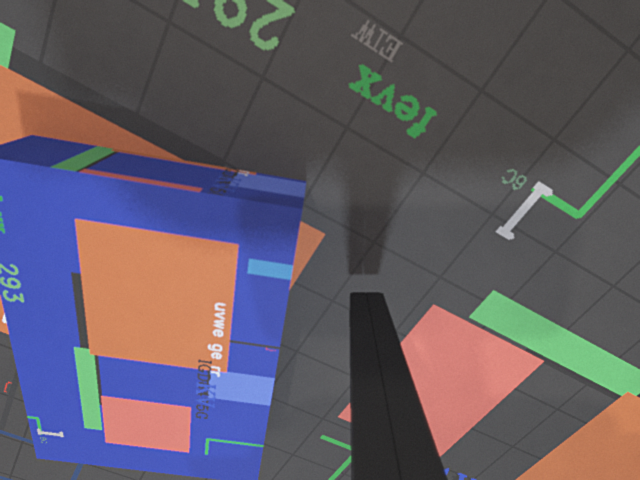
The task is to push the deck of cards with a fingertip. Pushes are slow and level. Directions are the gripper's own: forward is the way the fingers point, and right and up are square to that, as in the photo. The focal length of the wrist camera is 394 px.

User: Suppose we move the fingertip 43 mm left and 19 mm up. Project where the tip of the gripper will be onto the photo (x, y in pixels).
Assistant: [176, 229]

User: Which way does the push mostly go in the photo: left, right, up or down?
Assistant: left

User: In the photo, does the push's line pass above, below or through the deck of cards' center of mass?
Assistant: Above it

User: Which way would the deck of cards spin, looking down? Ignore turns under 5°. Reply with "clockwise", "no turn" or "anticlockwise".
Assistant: anticlockwise
